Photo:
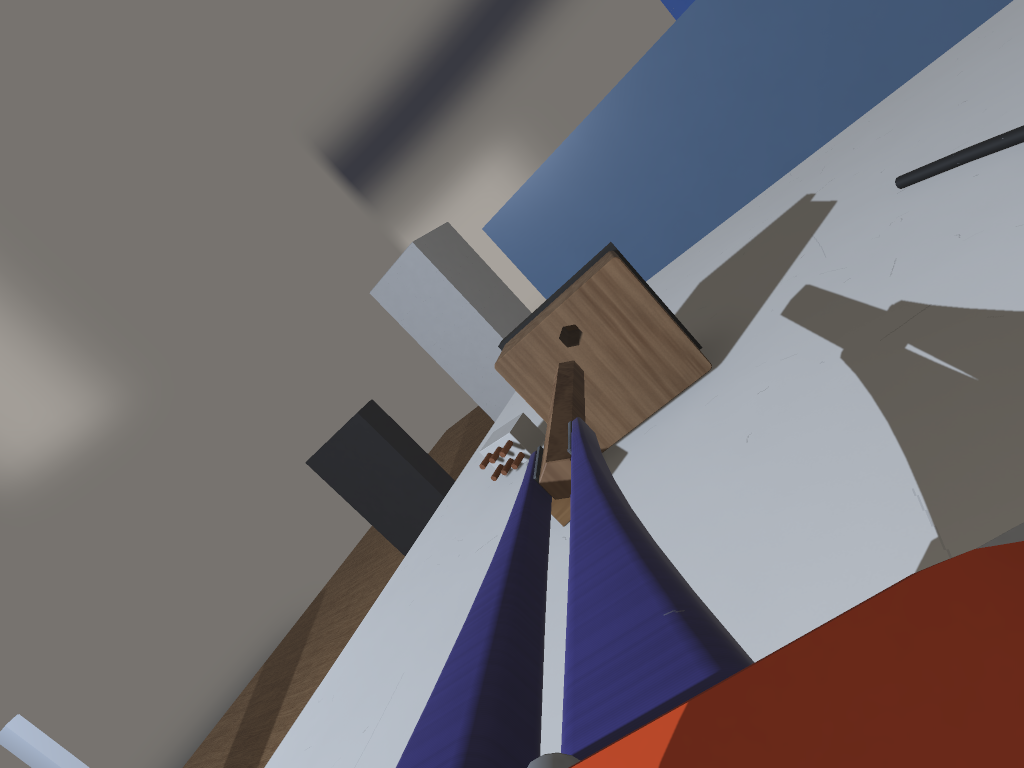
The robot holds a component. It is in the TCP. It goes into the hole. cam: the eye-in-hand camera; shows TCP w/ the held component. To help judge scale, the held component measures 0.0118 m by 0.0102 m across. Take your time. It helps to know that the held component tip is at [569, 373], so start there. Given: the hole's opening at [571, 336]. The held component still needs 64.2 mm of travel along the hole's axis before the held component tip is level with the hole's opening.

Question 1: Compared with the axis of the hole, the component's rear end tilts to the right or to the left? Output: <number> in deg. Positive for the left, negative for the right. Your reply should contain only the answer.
0

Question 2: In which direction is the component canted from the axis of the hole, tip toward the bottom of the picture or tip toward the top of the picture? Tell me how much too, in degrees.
0 degrees

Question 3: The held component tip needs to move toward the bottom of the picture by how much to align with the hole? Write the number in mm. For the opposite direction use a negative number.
0
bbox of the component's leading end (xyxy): [554, 360, 583, 387]
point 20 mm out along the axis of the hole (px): [570, 345]
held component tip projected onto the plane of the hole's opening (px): [571, 336]
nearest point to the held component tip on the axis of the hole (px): [568, 373]
